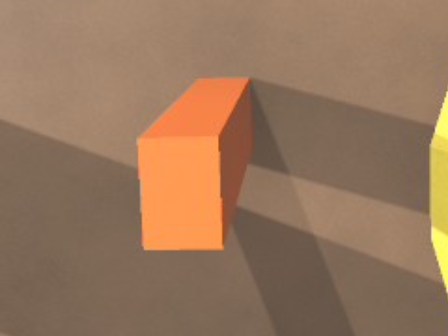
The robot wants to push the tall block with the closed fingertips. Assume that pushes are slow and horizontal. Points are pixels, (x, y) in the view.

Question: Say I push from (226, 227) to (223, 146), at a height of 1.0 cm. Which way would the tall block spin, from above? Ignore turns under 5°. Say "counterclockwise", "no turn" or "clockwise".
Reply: no turn
